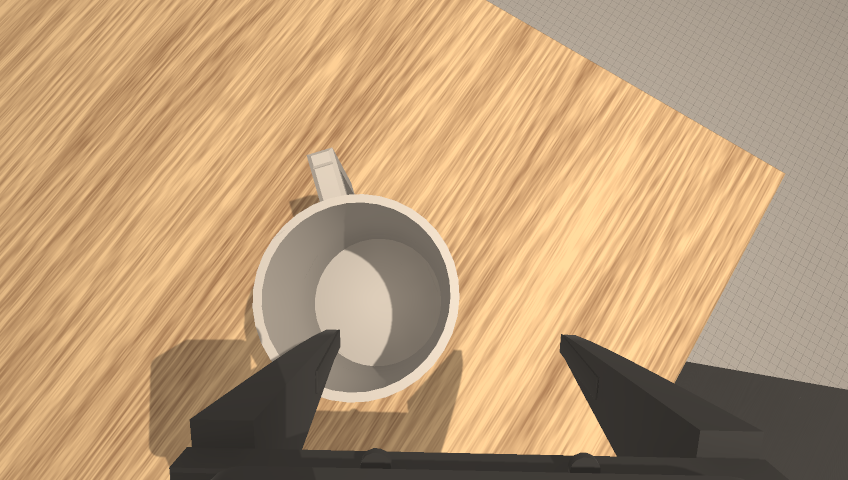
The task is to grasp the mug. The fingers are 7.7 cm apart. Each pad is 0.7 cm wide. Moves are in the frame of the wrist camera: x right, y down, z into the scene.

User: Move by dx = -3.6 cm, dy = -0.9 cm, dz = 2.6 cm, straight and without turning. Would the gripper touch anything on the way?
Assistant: Yes.

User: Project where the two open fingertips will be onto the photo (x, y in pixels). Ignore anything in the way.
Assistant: (267, 302) and (453, 306)

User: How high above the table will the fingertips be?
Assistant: 7.2 cm

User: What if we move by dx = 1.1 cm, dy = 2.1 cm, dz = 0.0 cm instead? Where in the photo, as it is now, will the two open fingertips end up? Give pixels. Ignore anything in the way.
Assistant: (370, 397) and (590, 402)

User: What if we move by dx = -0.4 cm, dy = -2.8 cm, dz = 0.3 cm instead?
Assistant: (332, 259) and (546, 264)

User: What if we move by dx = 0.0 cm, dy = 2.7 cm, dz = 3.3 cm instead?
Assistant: (355, 382) and (534, 386)

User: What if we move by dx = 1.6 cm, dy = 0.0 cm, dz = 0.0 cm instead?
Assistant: (385, 338) and (605, 343)

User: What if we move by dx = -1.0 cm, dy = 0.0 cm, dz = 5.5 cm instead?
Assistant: (343, 311) and (502, 314)

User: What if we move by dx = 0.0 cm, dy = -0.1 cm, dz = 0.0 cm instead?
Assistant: (340, 336) and (560, 341)

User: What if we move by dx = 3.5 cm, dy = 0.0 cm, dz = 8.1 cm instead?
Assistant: (434, 302) and (574, 305)
